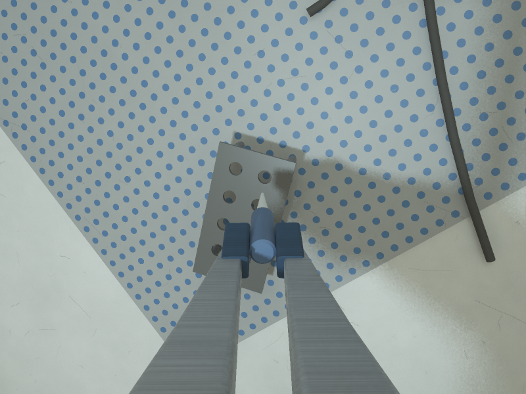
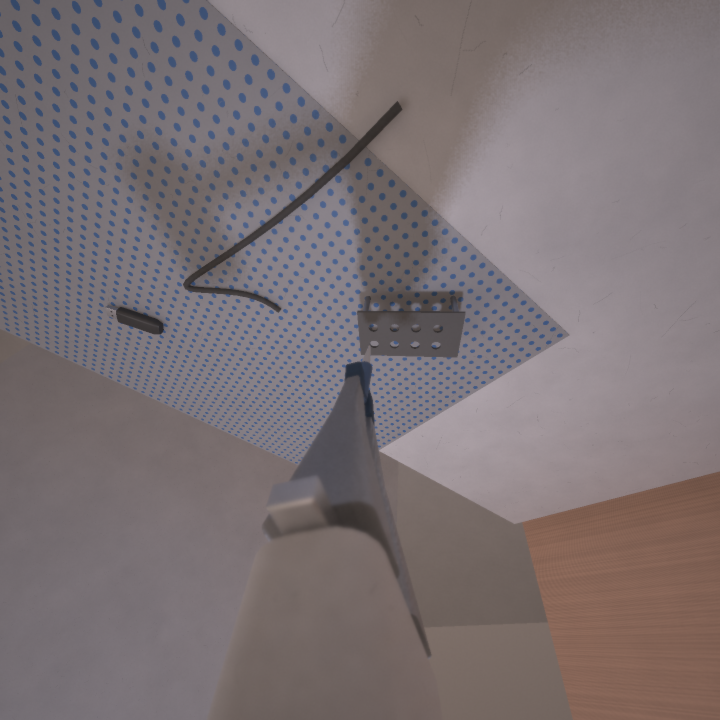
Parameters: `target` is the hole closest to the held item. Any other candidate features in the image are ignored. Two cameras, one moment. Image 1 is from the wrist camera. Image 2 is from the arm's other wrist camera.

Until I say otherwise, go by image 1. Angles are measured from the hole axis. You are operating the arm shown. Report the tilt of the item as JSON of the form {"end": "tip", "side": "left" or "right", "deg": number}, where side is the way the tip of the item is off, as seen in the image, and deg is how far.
{"end": "tip", "side": "left", "deg": 12}

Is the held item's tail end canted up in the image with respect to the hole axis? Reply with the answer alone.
no

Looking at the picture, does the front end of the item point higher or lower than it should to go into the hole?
higher

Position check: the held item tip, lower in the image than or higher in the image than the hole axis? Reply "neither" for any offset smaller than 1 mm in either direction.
lower

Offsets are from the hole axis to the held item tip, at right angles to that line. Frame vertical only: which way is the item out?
Toward the bottom

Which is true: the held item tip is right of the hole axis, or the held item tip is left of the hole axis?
right

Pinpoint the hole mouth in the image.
(264, 177)

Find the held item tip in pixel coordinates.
(262, 193)

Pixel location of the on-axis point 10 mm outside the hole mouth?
(260, 181)

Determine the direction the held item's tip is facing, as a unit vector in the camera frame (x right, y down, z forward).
[0.00, -0.33, 0.94]

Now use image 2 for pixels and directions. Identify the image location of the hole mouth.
(373, 327)

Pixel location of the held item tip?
(369, 346)

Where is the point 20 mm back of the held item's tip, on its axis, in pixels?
(366, 358)

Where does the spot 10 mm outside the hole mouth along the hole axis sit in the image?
(372, 335)

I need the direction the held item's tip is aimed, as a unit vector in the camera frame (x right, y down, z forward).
[0.12, -0.48, 0.87]

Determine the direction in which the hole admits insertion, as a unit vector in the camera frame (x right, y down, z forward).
[0.12, -0.66, 0.74]

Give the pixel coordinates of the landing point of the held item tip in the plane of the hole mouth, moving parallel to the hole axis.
(373, 322)

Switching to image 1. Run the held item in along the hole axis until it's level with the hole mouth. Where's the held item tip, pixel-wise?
(274, 180)
